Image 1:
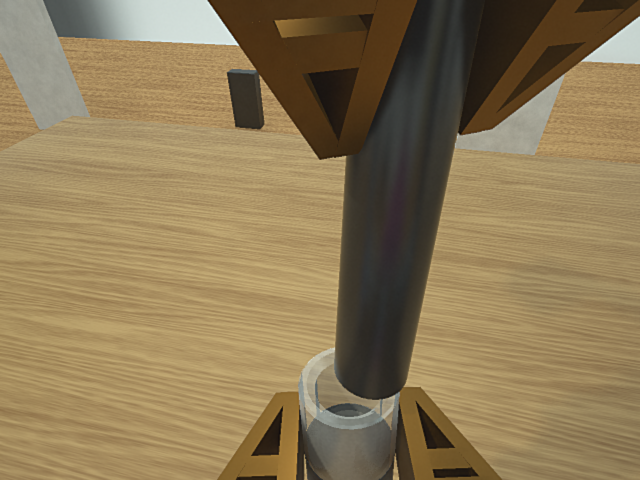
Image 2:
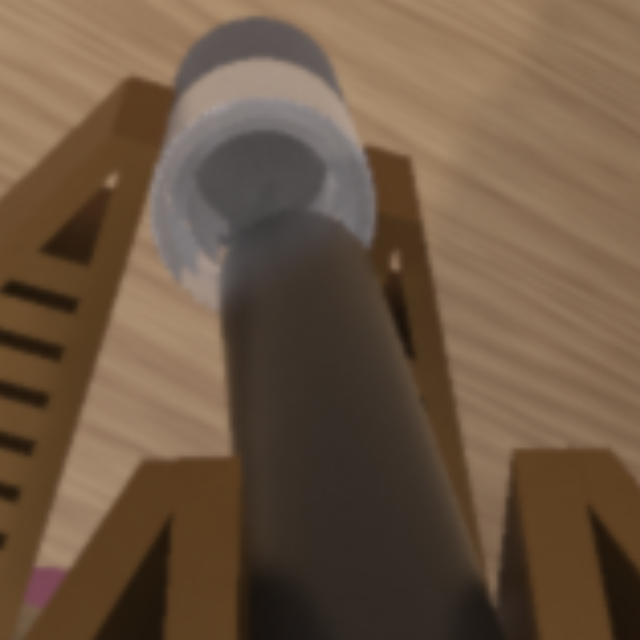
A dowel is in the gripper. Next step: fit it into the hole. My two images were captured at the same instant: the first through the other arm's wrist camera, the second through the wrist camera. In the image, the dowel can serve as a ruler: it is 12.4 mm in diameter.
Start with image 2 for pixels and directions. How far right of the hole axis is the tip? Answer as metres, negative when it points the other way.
+0.0021
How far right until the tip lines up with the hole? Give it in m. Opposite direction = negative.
-0.0021
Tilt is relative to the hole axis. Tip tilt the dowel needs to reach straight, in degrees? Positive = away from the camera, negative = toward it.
+4°
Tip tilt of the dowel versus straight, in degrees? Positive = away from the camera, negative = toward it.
-4°
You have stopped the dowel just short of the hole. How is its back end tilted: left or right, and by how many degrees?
Right, 2°
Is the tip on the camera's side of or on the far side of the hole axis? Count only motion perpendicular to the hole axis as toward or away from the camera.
far side
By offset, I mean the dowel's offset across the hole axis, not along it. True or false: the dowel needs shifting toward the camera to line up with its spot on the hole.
True
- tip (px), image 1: [370, 367]
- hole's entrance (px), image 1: [348, 381]
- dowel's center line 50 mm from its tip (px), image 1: [414, 28]
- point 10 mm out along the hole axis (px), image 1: [348, 340]
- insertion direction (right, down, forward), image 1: [0.04, 0.89, 0.45]
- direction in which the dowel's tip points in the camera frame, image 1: [-0.03, 0.87, 0.50]
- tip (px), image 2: [296, 286]
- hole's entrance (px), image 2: [263, 210]
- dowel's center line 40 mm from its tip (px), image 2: [363, 595]
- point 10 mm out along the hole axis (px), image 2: [265, 248]
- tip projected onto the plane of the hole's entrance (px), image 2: [292, 259]
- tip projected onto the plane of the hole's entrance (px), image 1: [369, 394]
